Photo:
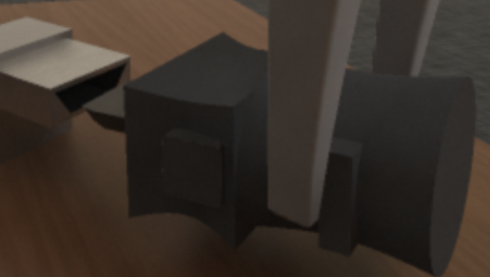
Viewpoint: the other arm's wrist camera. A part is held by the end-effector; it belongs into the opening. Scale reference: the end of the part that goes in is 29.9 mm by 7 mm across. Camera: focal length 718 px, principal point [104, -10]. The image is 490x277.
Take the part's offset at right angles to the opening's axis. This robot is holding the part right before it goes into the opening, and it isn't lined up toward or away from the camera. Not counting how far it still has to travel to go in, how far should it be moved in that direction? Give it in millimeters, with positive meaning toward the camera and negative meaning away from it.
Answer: -3.7 mm

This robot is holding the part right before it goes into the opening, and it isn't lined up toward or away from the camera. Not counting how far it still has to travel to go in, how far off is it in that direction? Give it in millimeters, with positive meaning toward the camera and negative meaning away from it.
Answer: +3.7 mm

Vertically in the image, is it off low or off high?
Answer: Low

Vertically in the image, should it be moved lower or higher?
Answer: Higher

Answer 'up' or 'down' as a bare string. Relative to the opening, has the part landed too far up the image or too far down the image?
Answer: down

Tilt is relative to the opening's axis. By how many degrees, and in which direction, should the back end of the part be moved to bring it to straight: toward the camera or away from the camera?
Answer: 2.4°, toward the camera

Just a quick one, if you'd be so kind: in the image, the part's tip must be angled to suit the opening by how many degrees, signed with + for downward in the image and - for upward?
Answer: -5.6°

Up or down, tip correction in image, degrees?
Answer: Up 5.6°

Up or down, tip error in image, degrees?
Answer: Down 5.6°
